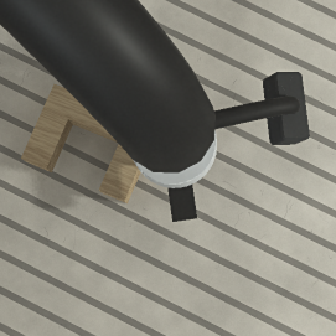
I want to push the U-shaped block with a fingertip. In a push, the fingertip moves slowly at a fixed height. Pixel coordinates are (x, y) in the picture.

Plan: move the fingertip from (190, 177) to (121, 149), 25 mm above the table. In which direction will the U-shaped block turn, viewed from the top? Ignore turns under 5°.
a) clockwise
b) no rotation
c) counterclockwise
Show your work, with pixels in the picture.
In the picture, it goes mostly left.
The center of mass is at (93, 137).
The push's line passes through the center of mass.
Pushing left, through the center of mass, slides it with almost no turn.
Answer: b
